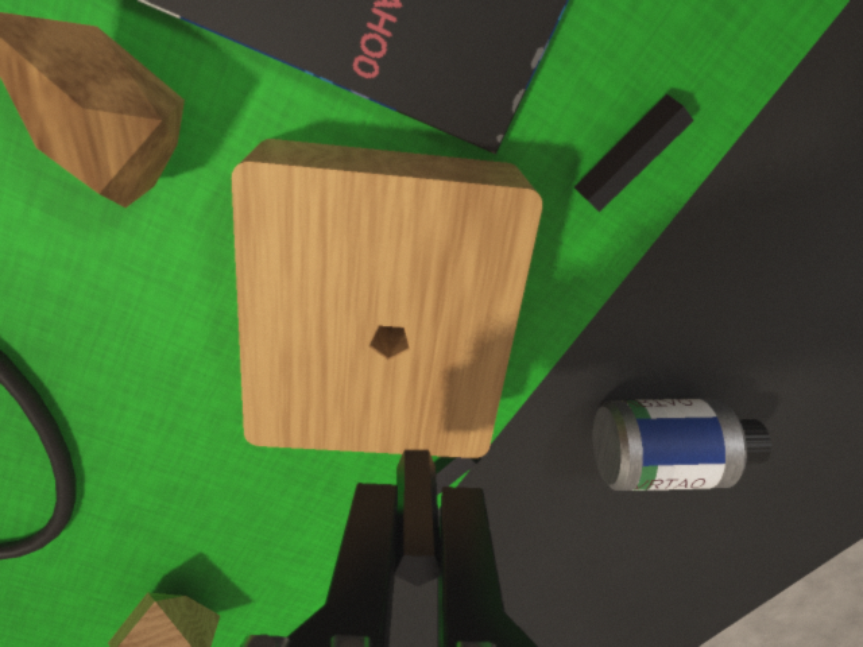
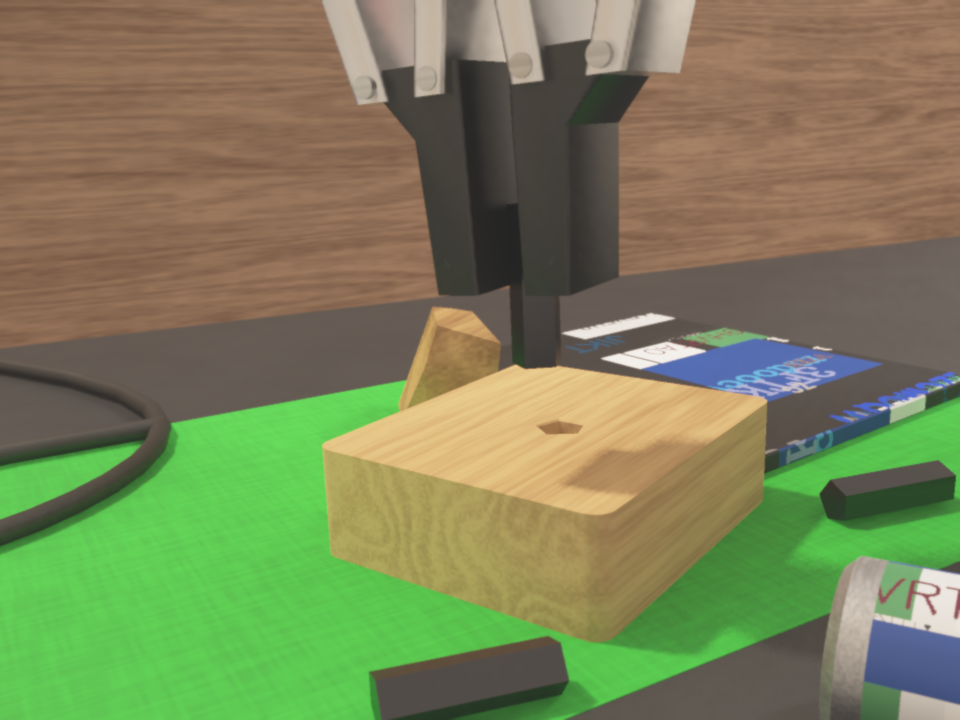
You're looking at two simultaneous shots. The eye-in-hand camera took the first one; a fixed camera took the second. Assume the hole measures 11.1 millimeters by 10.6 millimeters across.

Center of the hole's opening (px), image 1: [390, 341]
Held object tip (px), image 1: [416, 462]
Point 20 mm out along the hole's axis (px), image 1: [389, 383]
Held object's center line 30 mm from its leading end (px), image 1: [418, 557]
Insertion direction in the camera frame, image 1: [-0.04, -0.48, 0.88]
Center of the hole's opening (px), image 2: [560, 427]
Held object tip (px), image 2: [537, 363]
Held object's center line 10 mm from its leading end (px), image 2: [536, 316]
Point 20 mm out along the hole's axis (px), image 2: [559, 345]
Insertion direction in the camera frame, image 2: [0.03, 0.97, 0.25]
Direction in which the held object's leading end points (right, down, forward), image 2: [0.05, 0.97, 0.23]
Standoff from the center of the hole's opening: 22.4 mm
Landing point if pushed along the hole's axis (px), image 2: [539, 463]
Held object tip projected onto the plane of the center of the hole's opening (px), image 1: [413, 409]

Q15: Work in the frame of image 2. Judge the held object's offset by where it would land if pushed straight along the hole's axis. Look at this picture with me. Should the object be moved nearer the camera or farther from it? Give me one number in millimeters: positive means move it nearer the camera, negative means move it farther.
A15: -24.5 mm

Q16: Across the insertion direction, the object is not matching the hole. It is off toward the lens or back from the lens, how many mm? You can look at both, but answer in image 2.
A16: Toward the lens, 24.5 mm.

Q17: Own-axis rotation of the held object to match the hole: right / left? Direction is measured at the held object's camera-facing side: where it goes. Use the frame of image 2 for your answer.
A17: Left

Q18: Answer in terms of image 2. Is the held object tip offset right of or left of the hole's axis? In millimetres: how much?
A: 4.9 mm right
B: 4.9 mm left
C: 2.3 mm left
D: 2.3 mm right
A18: B

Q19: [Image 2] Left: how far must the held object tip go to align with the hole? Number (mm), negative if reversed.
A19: -4.9
